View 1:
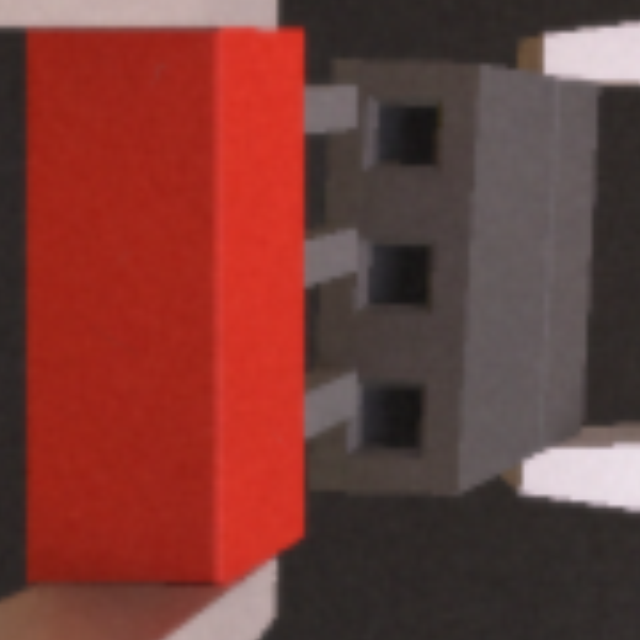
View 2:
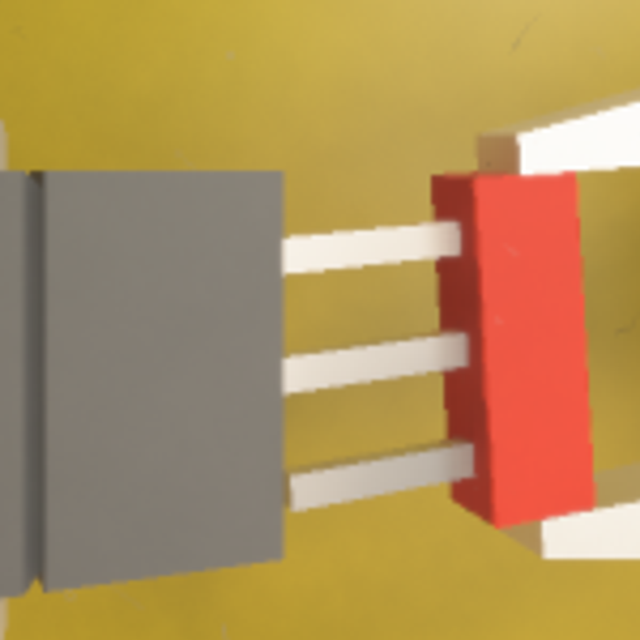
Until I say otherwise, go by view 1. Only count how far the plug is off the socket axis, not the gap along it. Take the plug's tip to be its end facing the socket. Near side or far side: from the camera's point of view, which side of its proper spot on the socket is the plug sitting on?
Far side
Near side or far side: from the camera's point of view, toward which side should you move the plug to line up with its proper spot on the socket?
Near side
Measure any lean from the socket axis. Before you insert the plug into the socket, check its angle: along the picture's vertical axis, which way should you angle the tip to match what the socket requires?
Down
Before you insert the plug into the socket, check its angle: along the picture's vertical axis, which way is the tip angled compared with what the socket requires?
Up
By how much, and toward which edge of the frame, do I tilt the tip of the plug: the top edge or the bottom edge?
4° toward the bottom edge
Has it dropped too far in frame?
No
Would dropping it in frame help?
Yes
